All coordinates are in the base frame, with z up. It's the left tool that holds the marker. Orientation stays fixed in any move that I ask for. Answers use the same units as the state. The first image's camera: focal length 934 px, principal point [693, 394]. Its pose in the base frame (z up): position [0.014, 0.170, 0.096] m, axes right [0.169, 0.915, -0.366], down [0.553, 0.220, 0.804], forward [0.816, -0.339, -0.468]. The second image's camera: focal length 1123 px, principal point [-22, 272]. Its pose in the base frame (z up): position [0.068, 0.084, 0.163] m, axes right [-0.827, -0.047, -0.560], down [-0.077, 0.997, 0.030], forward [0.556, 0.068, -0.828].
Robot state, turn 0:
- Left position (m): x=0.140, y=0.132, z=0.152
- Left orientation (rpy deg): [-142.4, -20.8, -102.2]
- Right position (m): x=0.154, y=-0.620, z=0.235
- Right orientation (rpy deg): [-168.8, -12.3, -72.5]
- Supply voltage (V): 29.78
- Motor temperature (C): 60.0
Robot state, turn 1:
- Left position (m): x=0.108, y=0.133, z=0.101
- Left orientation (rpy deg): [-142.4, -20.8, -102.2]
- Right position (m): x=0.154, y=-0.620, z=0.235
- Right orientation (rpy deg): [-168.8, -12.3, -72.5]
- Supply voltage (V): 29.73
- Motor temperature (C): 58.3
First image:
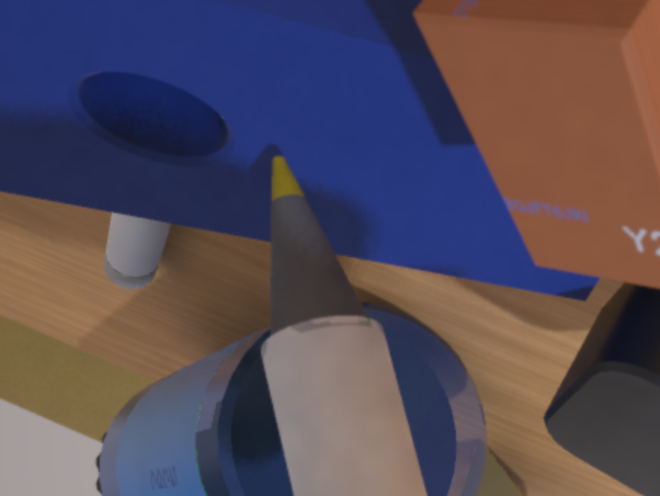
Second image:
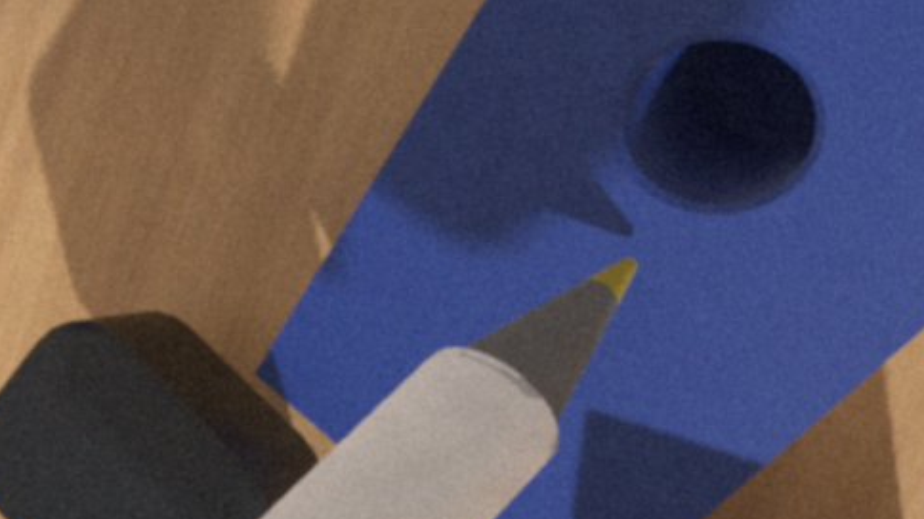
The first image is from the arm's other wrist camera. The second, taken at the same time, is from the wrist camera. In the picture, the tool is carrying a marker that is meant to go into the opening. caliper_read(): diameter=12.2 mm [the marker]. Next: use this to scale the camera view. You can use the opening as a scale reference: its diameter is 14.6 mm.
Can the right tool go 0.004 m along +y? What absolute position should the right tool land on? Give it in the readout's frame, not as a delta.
x=0.154, y=-0.616, z=0.235

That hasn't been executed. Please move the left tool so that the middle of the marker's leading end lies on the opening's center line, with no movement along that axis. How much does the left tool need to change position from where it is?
x=-0.005, y=-0.011, z=0.005

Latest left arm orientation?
[-142.4, -20.8, -102.2]

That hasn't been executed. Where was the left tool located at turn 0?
x=0.140, y=0.132, z=0.152
